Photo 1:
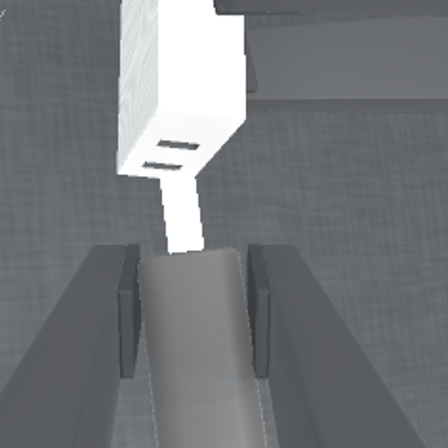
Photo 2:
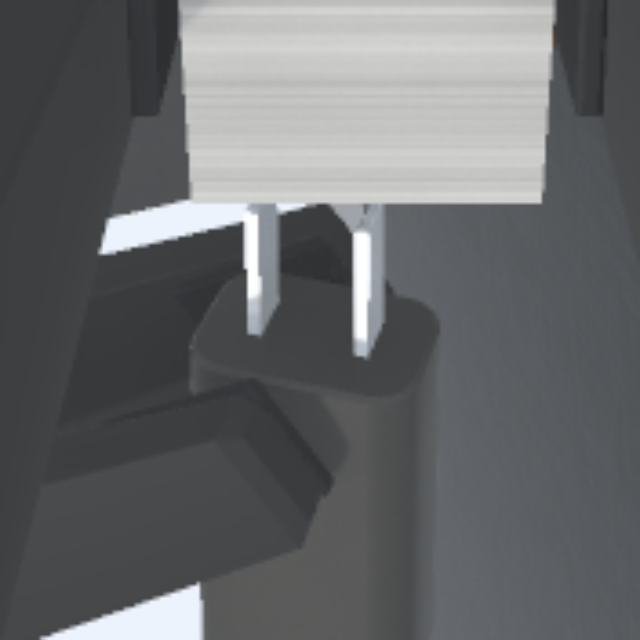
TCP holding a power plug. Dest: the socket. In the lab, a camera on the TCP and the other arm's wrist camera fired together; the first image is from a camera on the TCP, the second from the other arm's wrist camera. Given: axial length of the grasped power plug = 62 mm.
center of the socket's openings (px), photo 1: (169, 156)
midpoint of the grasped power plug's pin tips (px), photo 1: (177, 180)
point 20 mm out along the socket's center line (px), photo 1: (169, 249)
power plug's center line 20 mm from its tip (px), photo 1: (189, 281)
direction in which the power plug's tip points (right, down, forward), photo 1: [-0.12, -0.96, 0.26]
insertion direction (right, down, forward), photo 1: [0.00, -0.95, 0.30]
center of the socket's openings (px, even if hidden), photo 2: (404, 148)
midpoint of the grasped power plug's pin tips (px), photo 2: (314, 204)
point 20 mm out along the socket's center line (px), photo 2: (402, 286)
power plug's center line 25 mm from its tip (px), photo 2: (316, 387)
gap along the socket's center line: 9 mm
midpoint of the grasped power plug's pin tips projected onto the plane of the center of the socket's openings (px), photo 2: (313, 141)
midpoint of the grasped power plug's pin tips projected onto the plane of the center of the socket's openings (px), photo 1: (177, 138)
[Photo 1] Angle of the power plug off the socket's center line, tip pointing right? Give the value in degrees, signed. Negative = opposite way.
-7
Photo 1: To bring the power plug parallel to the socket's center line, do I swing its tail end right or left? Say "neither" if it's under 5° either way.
left
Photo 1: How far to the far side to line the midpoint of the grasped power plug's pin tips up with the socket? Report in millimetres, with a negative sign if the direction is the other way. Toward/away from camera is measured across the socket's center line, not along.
10
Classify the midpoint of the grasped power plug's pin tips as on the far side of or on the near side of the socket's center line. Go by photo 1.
near side
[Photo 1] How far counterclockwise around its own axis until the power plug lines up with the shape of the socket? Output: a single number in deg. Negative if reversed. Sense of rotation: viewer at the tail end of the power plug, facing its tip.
-17
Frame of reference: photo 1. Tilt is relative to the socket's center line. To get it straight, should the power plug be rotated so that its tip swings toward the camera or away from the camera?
Away from the camera
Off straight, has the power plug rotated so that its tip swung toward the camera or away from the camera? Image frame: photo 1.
Toward the camera
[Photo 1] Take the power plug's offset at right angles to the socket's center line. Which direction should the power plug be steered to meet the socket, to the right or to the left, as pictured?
It should be steered to the left.
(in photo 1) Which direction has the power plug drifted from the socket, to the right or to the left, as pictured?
It has drifted to the right.
